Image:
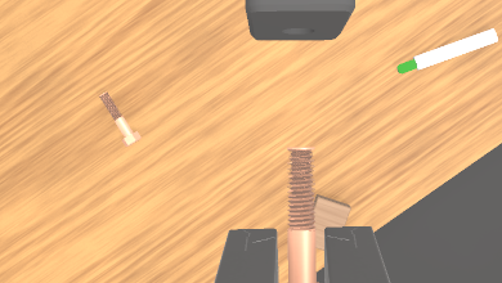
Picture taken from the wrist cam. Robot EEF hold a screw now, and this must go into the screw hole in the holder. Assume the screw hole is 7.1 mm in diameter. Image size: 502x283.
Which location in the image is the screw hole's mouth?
(298, 31)

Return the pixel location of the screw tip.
(300, 147)

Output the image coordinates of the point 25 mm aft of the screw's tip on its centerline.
(302, 268)

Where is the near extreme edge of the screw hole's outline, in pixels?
(298, 28)

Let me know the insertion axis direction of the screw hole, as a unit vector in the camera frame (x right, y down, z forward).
[-0.02, -1.00, 0.00]

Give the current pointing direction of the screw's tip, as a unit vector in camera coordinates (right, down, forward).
[-0.01, -1.00, 0.00]

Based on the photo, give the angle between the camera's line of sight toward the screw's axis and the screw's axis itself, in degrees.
89.8 degrees

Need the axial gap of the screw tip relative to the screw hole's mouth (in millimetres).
24.9 mm

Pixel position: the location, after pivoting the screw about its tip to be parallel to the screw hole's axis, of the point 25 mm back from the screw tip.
(303, 268)

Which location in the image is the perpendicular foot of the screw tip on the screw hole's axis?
(300, 147)

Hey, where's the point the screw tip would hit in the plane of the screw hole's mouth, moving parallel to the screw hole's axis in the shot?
(298, 26)

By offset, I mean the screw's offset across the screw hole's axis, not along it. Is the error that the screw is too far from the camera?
No

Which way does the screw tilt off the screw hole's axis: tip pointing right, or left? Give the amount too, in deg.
Right, 0.6 degrees

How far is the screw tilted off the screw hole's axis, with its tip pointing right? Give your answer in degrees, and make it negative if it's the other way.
0.6
